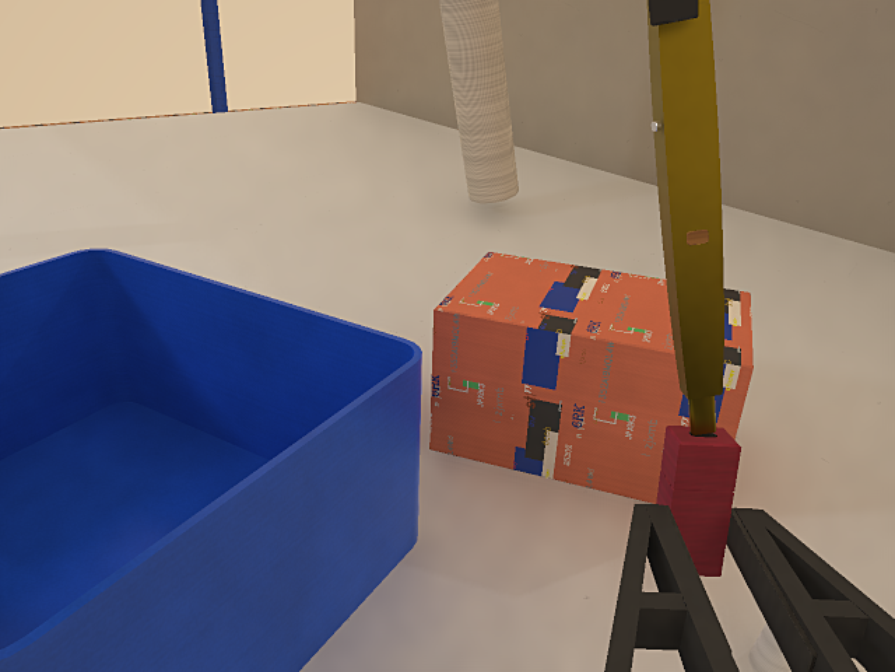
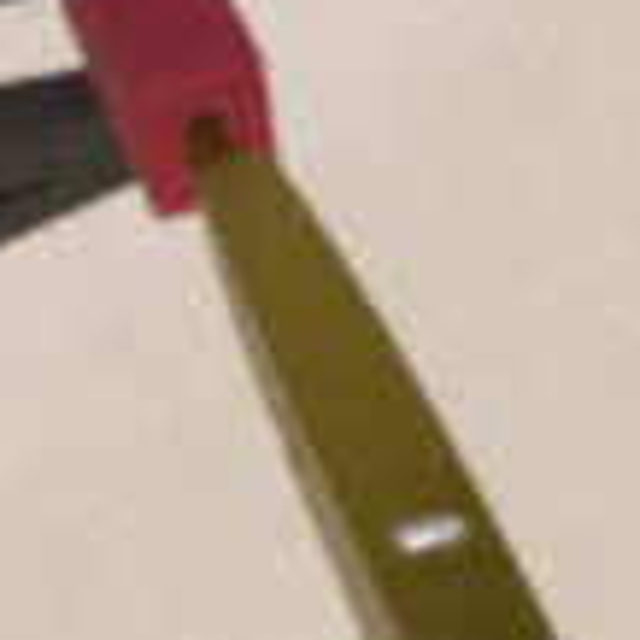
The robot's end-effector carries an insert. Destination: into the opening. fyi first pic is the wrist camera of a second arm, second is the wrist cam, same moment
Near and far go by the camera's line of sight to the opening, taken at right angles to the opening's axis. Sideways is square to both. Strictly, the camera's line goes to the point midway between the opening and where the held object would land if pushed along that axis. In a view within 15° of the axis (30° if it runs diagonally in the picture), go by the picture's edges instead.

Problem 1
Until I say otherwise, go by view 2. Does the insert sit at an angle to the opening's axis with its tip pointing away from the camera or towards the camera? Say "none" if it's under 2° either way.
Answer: away

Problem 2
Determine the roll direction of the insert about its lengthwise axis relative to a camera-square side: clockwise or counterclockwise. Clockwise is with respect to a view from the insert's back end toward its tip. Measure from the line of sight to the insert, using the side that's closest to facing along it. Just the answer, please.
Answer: clockwise
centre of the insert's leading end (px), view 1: (703, 431)
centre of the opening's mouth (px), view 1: (702, 434)
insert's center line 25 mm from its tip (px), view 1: (694, 283)
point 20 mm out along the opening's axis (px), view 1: (720, 315)
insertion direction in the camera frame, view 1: [-0.04, 0.96, 0.26]
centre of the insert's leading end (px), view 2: (214, 149)
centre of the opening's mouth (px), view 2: (211, 145)
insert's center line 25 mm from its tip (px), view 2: (314, 352)
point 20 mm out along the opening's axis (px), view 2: (317, 358)
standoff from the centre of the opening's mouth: 1 mm
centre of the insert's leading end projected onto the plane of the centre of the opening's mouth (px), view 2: (211, 145)
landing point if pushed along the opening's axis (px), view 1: (702, 434)

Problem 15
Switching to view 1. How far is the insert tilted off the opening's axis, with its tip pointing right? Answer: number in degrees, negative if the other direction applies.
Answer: 10

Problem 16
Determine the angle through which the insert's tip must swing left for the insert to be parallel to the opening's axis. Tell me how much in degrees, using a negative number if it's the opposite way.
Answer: 10

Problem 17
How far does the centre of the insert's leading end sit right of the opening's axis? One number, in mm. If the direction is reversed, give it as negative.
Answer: 0
